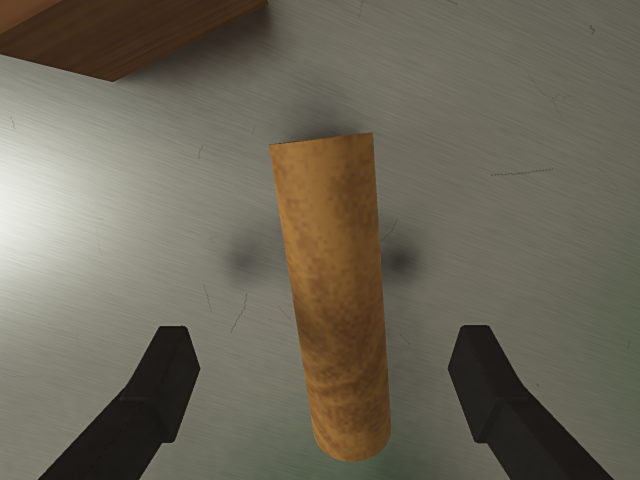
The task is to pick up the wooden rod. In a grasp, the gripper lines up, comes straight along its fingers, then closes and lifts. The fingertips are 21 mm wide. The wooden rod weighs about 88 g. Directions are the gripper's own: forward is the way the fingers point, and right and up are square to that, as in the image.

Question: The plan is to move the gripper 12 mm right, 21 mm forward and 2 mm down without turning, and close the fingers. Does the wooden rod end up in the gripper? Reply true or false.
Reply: true

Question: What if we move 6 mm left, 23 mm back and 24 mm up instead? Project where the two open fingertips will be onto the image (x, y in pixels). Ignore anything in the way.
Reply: (125, 357) and (479, 357)

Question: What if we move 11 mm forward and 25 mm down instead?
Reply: (216, 365) and (433, 365)

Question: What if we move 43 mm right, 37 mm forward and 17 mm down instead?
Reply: (315, 310) and (509, 310)

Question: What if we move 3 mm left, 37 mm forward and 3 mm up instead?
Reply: (213, 276) and (420, 275)

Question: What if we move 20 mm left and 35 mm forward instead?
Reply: (175, 285) and (381, 284)
